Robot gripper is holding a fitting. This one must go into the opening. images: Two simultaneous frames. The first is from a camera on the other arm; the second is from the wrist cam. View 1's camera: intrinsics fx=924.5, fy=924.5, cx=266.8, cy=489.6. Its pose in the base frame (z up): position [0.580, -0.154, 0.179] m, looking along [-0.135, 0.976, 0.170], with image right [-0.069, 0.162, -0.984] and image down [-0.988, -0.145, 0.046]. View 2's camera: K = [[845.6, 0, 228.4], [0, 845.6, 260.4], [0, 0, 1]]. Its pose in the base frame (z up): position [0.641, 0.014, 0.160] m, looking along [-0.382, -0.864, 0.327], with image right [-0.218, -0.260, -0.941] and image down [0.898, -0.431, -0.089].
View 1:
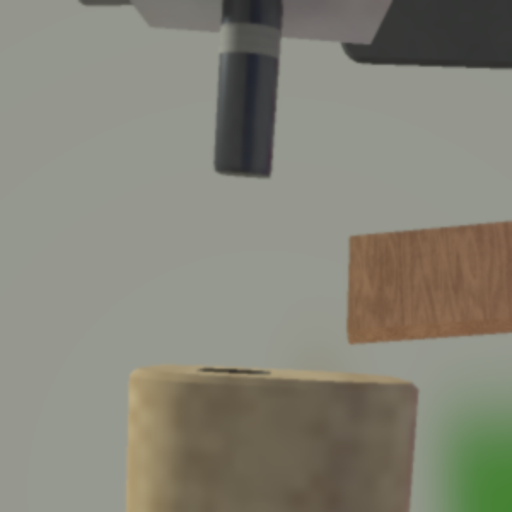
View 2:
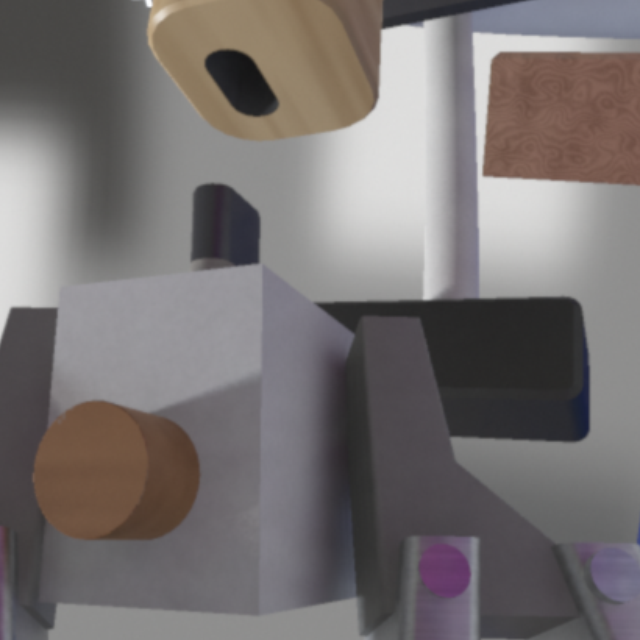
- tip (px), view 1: (243, 175)
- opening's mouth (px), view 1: (235, 371)
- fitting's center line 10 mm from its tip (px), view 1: (251, 52)
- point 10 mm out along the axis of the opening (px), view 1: (239, 259)
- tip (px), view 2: (227, 202)
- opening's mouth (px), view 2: (242, 84)
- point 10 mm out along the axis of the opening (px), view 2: (234, 150)
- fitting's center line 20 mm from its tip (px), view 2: (223, 367)
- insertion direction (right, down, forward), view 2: [0.10, -0.90, 0.42]
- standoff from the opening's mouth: 17.4 mm
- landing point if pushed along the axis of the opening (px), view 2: (242, 83)
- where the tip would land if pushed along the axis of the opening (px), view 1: (235, 371)
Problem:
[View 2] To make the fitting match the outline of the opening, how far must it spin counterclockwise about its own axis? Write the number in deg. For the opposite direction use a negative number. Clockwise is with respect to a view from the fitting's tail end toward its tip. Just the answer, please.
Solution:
0
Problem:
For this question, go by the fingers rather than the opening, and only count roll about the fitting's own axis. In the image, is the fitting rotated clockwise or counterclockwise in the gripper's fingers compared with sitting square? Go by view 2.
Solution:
counterclockwise
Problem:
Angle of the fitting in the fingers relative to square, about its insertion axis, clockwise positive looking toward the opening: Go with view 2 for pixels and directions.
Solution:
-25°
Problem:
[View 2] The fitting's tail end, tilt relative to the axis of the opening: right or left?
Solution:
right
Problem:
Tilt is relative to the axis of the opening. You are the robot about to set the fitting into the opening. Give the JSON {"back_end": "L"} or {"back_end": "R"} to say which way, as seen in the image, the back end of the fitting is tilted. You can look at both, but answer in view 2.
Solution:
{"back_end": "R"}
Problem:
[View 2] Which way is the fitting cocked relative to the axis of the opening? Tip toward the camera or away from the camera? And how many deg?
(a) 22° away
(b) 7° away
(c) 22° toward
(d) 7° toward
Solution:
d
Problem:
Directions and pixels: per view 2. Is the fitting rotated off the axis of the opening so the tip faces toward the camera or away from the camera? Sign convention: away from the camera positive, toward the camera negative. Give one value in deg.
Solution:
-7
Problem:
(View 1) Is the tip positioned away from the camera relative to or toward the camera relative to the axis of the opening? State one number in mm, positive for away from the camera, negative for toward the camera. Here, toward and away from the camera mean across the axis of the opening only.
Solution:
0.2
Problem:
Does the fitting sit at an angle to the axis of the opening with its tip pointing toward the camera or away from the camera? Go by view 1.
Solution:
away
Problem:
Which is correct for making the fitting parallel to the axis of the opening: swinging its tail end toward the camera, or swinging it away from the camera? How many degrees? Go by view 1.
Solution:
8° away
